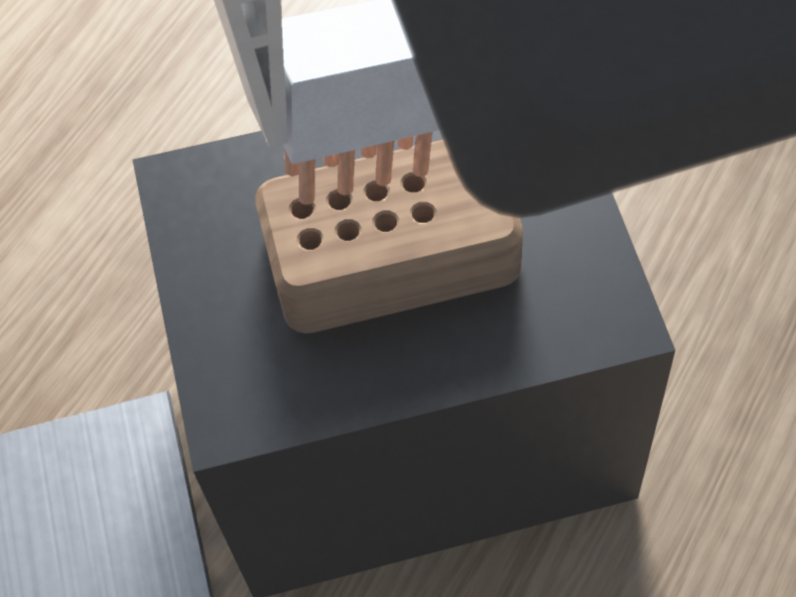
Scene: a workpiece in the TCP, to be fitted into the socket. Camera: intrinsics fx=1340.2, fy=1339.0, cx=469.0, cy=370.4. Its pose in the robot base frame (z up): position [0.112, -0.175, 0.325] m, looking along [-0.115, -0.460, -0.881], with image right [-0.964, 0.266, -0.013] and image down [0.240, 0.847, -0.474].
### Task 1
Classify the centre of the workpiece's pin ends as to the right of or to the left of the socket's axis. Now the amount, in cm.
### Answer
0.00 cm

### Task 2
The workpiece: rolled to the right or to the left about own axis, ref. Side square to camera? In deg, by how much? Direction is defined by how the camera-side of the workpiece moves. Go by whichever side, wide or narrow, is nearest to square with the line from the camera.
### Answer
Right, 23.2 deg
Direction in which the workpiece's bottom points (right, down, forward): [-0.10, 0.59, 0.80]

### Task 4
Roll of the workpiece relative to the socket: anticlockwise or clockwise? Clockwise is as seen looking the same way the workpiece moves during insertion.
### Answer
Anticlockwise

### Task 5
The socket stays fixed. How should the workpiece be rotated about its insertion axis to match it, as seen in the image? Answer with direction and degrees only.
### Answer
clockwise 8.2 degrees
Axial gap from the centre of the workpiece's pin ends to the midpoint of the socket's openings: 1.41 cm

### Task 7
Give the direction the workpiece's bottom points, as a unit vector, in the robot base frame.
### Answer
[0.15, 0.11, -0.98]

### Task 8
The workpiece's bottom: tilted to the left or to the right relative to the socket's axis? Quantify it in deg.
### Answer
Left, 7.8 deg

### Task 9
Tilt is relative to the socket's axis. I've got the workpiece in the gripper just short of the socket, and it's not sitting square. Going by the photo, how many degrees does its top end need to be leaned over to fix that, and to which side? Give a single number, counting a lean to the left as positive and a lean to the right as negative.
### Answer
7.8°

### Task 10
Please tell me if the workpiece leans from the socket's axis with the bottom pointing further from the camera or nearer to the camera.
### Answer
Nearer

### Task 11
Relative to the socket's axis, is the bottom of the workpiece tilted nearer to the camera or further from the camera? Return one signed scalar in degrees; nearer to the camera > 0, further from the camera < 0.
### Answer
7.3
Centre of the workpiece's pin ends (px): [356, 170]

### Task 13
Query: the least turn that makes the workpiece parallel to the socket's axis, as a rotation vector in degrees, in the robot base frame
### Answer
[-6, 9, 0]
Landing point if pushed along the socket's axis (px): [362, 211]
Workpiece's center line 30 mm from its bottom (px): [362, 52]
